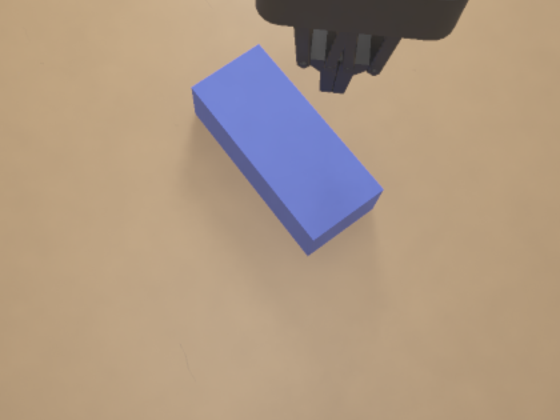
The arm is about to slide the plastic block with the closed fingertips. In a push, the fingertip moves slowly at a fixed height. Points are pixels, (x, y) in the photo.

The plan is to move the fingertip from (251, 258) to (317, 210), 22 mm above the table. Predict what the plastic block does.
It slides, and turns counterclockwise by about 20° (seen from above).
